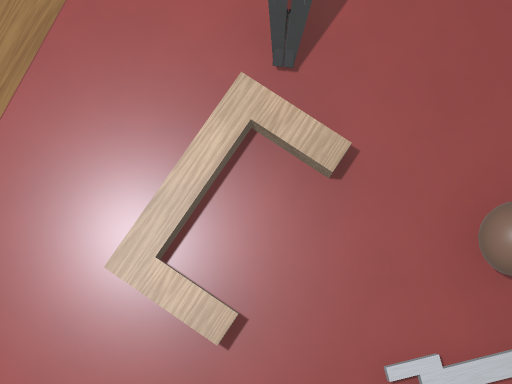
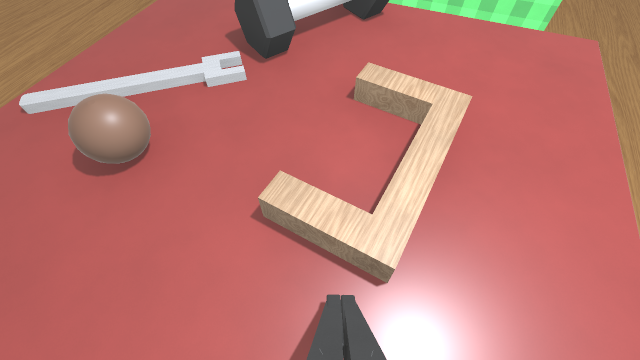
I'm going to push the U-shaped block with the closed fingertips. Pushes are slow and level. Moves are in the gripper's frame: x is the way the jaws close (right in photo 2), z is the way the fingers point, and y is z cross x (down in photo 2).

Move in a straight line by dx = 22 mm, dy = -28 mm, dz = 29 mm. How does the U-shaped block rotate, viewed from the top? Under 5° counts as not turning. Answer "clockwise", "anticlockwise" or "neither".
neither
